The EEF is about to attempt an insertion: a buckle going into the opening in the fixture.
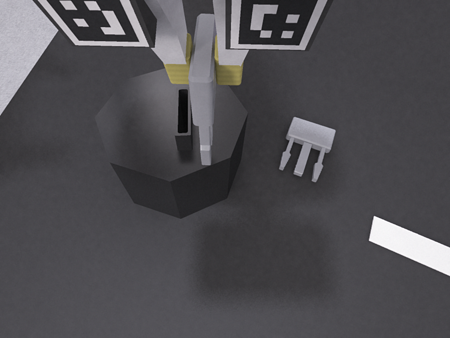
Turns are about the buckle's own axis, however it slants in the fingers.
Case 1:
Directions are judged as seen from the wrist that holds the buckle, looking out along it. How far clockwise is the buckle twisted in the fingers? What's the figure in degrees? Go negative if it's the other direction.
0
